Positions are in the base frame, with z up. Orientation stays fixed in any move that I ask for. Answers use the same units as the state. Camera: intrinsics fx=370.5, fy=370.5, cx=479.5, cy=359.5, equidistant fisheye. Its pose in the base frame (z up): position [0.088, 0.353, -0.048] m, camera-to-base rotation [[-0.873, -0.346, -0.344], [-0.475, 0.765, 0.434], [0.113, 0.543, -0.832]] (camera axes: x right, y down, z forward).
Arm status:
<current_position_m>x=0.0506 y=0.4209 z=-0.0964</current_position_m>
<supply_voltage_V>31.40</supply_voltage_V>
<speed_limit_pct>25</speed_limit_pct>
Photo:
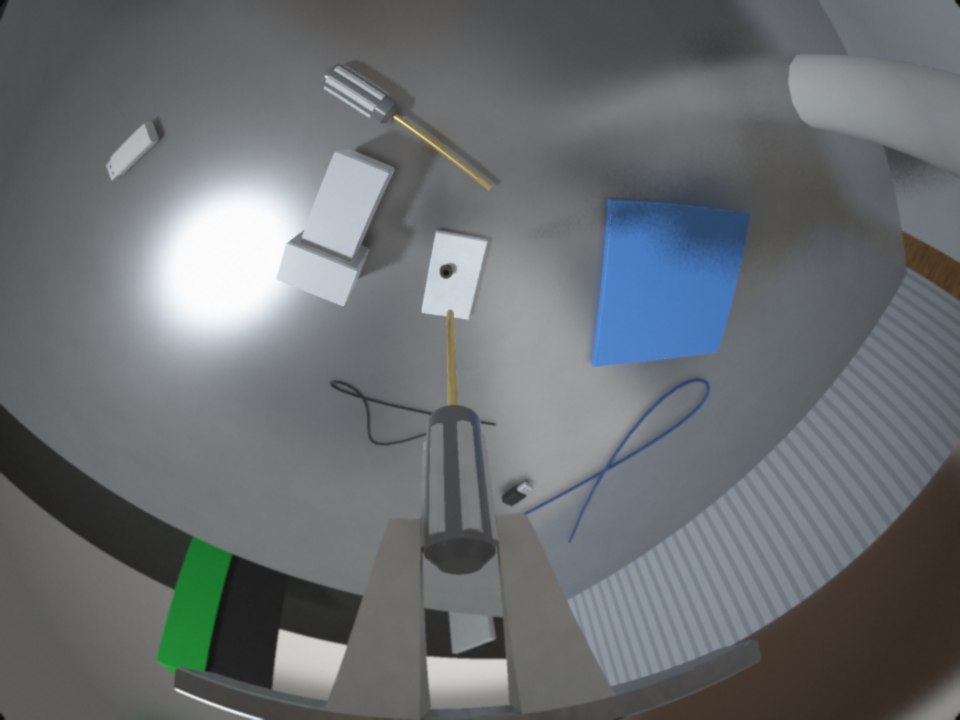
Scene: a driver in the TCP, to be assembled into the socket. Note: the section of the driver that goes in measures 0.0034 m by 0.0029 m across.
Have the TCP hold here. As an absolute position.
x=0.0506 y=0.4209 z=-0.0964

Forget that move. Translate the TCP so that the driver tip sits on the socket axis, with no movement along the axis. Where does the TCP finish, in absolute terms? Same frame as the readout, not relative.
x=0.0494 y=0.4232 z=-0.0964

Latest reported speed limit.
25%
